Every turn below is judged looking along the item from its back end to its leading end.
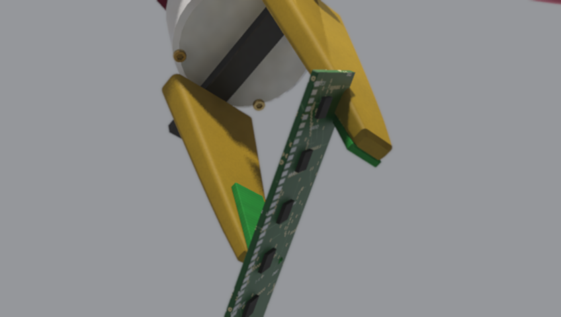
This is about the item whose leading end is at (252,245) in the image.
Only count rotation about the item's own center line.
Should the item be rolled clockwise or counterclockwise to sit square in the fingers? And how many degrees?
22.9° counterclockwise
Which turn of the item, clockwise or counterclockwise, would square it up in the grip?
counterclockwise
